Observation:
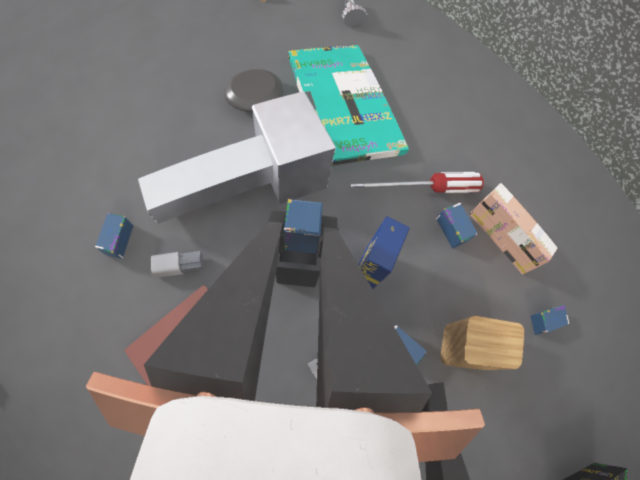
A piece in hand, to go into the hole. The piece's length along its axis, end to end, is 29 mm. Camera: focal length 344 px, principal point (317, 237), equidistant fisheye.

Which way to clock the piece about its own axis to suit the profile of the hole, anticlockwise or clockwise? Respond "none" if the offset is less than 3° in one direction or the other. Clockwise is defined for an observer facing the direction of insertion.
none
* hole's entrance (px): (299, 245)
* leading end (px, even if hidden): (301, 237)
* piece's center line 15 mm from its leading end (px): (302, 227)
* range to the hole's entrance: 20.2 cm
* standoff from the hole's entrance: 13 mm
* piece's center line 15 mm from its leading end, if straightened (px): (302, 227)
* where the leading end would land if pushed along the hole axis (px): (300, 245)
